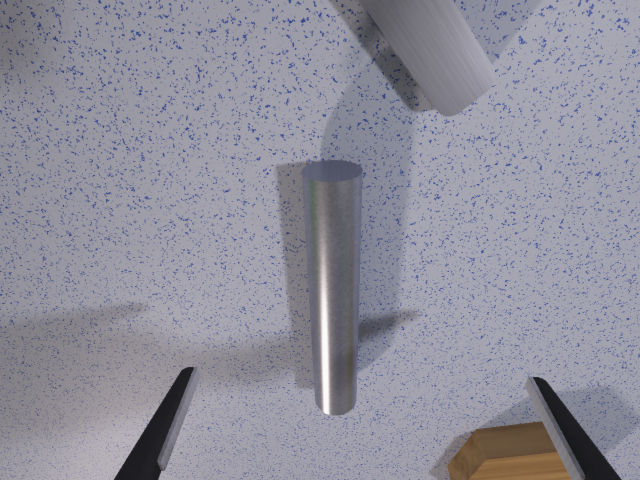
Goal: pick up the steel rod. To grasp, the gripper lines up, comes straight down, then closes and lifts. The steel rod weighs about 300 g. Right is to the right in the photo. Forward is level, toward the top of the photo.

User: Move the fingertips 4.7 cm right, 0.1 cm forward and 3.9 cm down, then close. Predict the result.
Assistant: A finger hits the steel rod on the way in.

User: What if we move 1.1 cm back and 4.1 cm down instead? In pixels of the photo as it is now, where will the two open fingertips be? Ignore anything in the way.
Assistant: (232, 314) and (479, 320)
